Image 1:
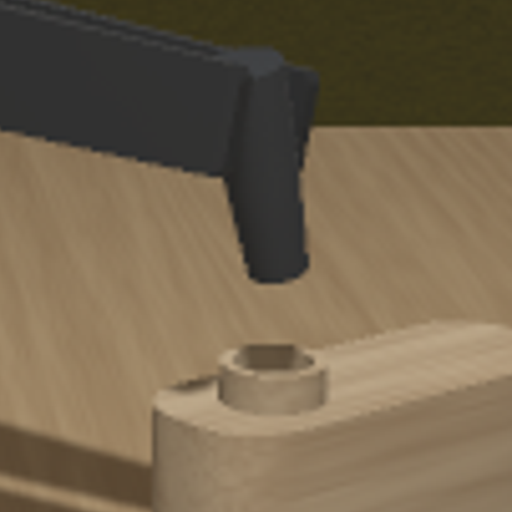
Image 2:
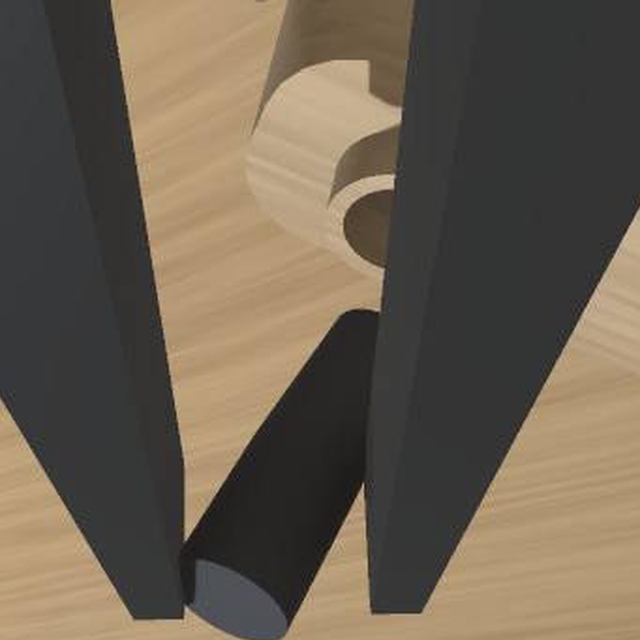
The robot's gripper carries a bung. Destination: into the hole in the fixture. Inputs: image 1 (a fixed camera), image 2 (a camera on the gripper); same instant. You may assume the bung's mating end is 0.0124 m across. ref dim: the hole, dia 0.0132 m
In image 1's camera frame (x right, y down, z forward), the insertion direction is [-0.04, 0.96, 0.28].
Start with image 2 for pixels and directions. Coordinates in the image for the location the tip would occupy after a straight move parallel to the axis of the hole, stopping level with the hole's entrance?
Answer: (398, 234)

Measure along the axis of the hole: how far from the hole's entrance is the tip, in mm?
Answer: 15.3 mm

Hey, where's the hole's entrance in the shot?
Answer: (400, 232)

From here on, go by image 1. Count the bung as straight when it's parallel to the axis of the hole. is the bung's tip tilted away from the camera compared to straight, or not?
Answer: yes

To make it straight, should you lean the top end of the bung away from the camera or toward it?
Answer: away

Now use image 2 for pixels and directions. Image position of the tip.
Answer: (375, 344)

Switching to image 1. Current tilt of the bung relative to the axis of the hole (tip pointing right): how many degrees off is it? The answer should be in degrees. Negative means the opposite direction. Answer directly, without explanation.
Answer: 11

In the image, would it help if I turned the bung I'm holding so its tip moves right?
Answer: No

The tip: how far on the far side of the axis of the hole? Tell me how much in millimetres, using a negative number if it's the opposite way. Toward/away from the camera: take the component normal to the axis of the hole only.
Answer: -0.3

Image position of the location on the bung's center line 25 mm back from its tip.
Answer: (253, 128)

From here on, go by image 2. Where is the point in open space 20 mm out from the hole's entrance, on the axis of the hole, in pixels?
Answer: (370, 377)

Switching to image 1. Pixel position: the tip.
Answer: (278, 270)

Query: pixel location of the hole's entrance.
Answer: (273, 360)

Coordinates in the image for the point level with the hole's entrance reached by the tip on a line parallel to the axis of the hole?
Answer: (275, 361)
